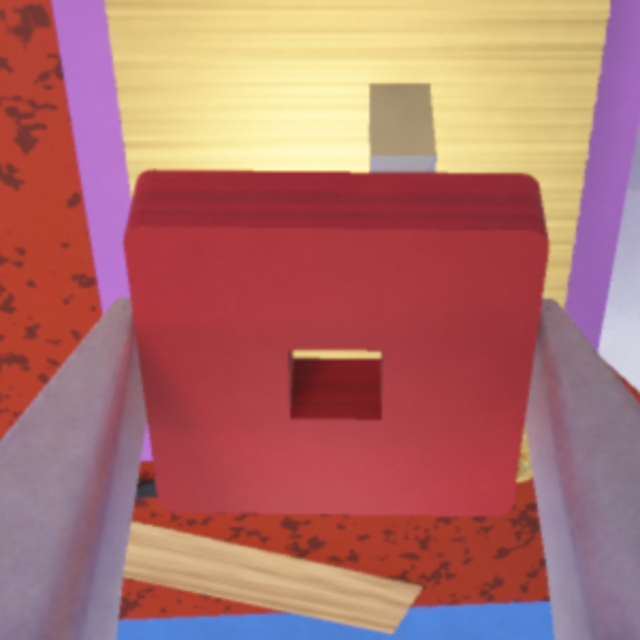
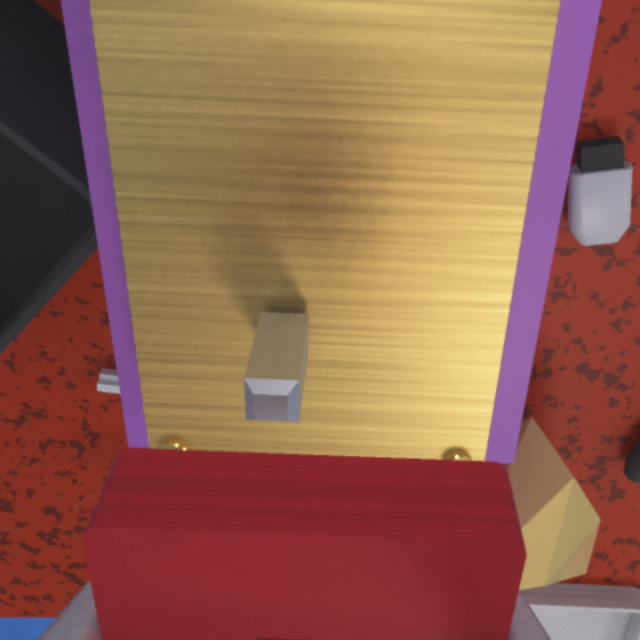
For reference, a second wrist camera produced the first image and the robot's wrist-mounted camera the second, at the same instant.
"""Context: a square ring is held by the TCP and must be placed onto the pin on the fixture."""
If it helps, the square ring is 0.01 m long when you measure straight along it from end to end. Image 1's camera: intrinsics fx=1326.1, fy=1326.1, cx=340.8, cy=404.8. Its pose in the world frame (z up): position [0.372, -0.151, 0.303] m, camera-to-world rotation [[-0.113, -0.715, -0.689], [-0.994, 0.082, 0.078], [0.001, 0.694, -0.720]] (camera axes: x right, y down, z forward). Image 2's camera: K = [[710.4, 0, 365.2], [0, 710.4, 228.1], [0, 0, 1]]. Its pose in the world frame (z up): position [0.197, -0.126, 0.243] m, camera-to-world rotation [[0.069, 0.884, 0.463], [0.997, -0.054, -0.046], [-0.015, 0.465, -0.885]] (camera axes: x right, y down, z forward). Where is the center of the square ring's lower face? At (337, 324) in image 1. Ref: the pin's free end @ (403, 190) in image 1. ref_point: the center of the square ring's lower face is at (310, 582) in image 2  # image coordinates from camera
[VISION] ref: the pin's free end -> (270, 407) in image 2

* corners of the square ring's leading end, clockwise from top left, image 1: (133, 167), (542, 171), (505, 455), (168, 450)
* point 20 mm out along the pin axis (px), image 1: (409, 286)
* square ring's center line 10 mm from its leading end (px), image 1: (335, 384)
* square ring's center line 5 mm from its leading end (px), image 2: (307, 621)
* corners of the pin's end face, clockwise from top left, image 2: (253, 393), (287, 395), (287, 421), (254, 419)
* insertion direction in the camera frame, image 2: [0.02, -0.46, 0.89]
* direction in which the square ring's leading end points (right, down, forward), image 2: [0.00, -0.46, 0.89]
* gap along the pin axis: 28.6 mm
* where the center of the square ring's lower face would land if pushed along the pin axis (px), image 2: (326, 416)
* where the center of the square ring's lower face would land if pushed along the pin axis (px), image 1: (337, 182)

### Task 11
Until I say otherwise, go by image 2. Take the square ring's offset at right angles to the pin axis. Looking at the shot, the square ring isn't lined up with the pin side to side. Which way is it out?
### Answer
Right

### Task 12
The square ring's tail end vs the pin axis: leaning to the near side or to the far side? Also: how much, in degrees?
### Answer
0°

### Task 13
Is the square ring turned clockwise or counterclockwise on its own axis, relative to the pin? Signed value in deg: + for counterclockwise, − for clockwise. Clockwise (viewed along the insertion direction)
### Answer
0
